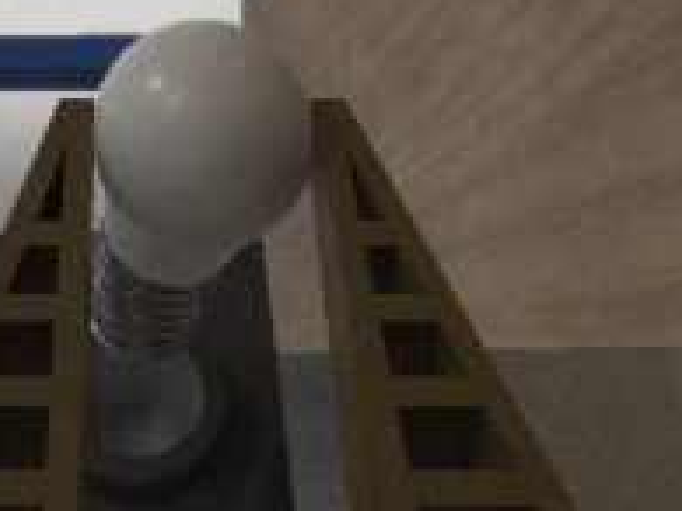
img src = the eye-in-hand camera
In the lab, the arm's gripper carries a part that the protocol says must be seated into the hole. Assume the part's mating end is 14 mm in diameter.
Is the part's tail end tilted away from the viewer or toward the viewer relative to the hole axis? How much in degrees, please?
1° toward
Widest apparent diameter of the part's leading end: 123 px
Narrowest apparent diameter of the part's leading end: 103 px
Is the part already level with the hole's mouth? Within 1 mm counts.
No
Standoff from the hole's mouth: 14.9 mm
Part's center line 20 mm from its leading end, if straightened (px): (138, 183)
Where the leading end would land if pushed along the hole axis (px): (137, 390)
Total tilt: 13°
